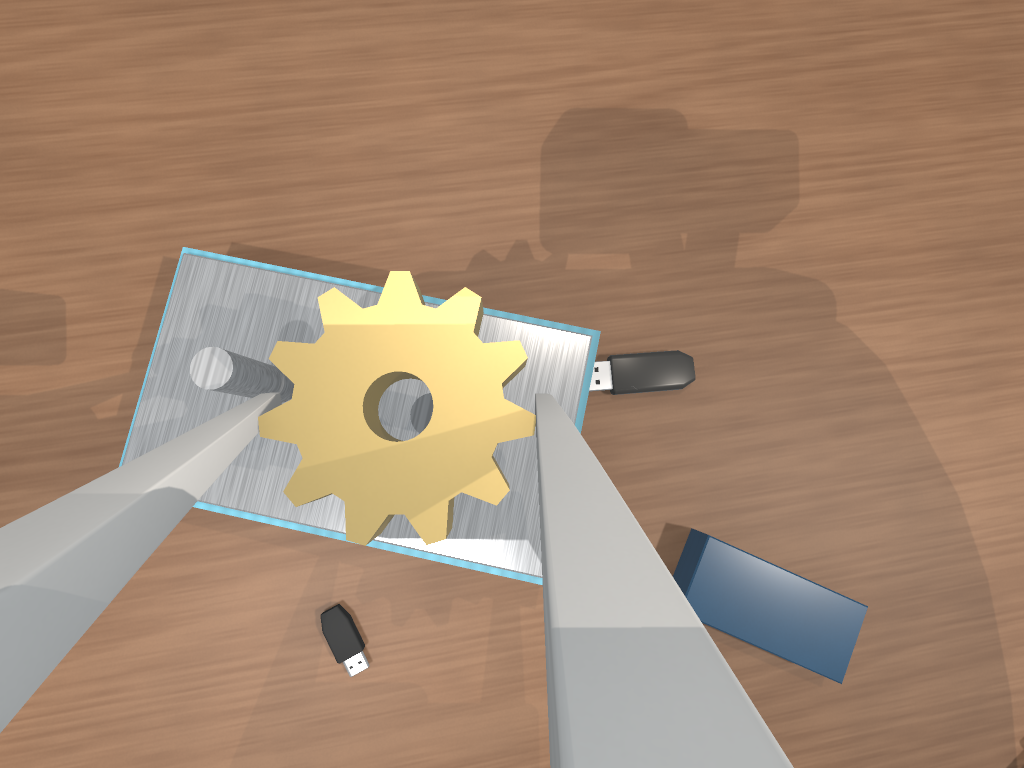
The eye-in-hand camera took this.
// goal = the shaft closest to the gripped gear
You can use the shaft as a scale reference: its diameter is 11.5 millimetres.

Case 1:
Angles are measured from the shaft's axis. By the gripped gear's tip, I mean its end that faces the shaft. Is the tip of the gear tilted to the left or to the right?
The tip is tilted to the left.
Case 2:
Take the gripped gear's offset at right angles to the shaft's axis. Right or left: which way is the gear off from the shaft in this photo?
It's off to the left.
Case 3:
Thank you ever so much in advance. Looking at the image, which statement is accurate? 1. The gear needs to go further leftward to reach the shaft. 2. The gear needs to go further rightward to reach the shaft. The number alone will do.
2
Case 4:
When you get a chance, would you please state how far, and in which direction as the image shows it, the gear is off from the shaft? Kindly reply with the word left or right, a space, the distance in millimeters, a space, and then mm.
left 2 mm
